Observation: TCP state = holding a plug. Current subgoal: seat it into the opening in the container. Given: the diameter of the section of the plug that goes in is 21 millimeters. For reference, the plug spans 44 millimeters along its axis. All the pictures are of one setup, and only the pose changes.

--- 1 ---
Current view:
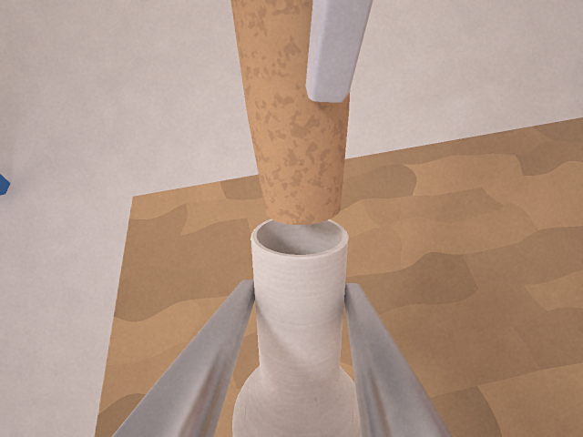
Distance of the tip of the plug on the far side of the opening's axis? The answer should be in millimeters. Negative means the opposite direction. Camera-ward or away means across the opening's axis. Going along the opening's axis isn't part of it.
-2.2
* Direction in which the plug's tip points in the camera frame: [0.06, 0.89, 0.45]

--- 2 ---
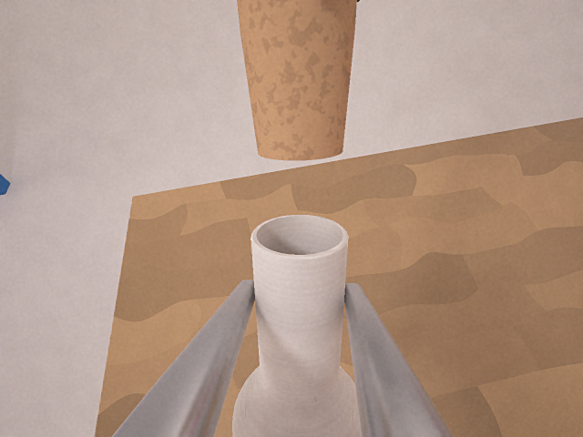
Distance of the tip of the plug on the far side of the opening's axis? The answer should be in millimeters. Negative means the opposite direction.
-5.7
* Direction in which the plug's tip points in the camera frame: [0.03, 0.92, 0.38]

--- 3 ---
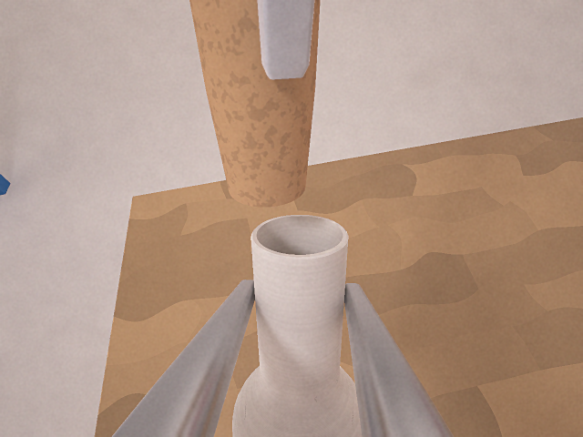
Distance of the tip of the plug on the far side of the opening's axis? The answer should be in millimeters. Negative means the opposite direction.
-1.5
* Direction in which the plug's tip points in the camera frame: [0.01, 0.82, 0.57]

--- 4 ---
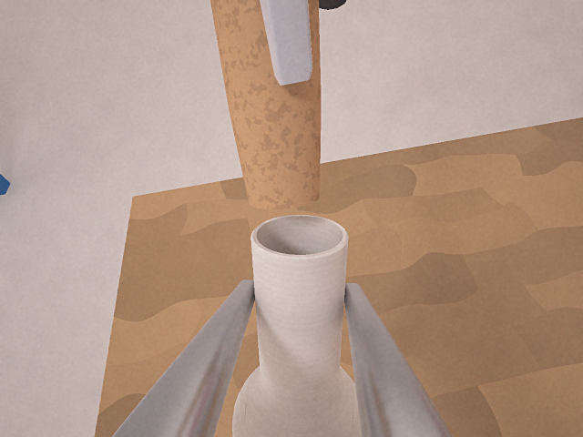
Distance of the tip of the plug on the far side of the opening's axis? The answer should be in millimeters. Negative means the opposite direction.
2.5
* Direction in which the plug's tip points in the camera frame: [0.09, 0.94, 0.33]

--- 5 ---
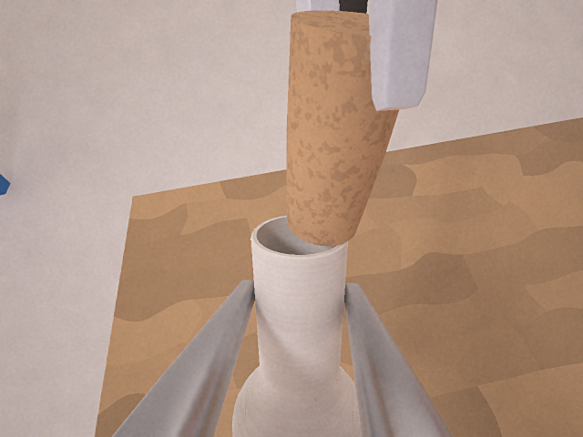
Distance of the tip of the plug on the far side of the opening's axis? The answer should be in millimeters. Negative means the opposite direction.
1.5
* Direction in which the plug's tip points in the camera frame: [-0.07, 0.77, 0.64]

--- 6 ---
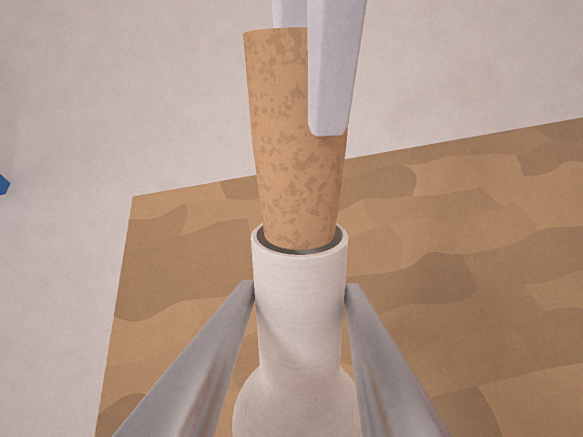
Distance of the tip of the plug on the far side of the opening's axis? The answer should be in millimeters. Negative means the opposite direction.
0.0
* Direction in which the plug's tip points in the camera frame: [0.01, 0.91, 0.41]

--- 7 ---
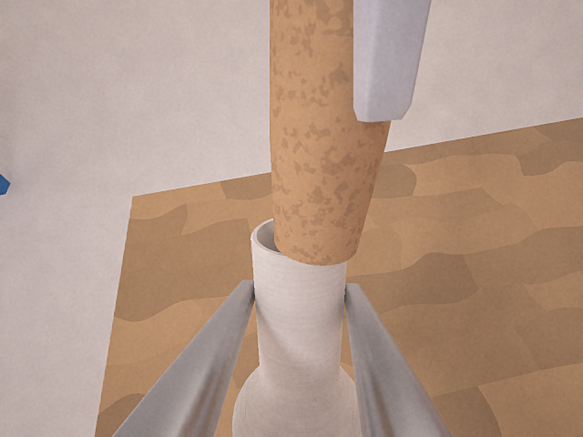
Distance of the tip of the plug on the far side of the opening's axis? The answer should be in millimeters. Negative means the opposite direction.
-12.0
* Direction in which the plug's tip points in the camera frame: [-0.06, 0.88, 0.47]

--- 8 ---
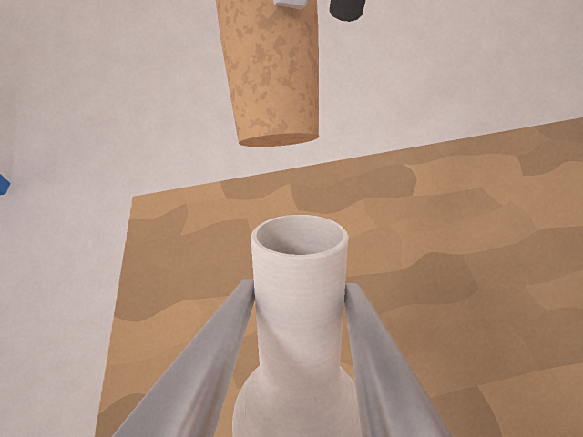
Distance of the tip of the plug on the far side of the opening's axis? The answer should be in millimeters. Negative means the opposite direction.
-1.0
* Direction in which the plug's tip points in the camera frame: [0.09, 0.99, 0.09]
